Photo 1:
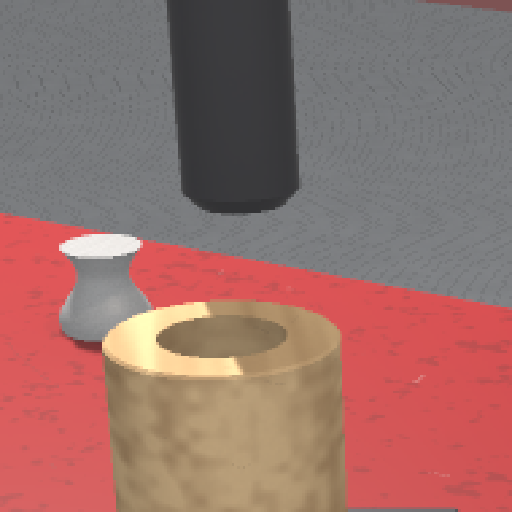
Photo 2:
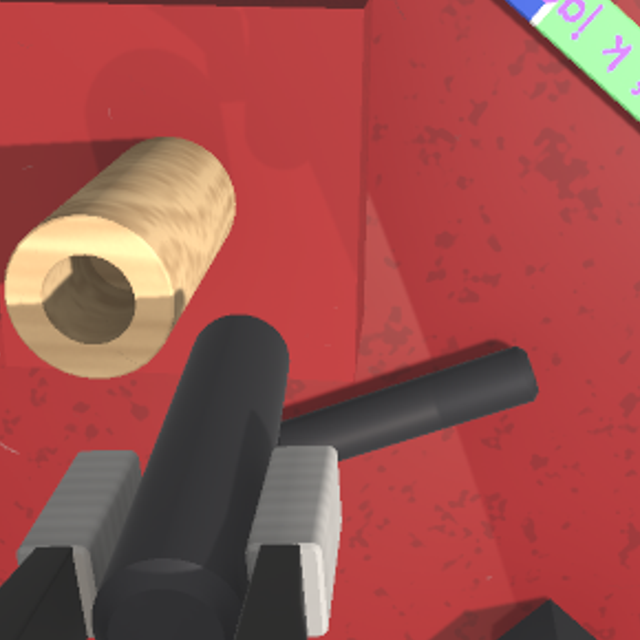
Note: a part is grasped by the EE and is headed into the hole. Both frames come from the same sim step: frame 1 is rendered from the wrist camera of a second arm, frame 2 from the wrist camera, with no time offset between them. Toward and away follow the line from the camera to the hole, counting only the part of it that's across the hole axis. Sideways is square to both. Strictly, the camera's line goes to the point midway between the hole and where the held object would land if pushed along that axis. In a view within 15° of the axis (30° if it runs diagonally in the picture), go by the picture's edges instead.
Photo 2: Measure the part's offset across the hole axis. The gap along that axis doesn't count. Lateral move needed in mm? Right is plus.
-25.1 mm
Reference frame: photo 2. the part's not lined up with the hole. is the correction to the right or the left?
to the left
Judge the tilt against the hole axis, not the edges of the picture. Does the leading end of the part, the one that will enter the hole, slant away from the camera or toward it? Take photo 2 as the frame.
away
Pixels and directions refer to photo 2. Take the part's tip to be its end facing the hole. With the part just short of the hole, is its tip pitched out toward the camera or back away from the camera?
Back away from the camera
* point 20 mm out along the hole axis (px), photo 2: [49, 346]
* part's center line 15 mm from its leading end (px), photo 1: [233, 84]
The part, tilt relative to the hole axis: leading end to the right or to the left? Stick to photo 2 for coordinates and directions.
left
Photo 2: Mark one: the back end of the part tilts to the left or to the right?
right
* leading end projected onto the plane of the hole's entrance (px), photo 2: [249, 335]
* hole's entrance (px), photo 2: [88, 300]
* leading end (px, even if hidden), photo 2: [241, 355]
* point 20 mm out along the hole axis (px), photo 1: [211, 170]
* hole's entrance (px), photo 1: [222, 336]
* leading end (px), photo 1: [242, 204]
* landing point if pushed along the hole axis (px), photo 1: [245, 268]
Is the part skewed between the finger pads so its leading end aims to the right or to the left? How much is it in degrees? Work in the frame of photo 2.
left, 3.0°
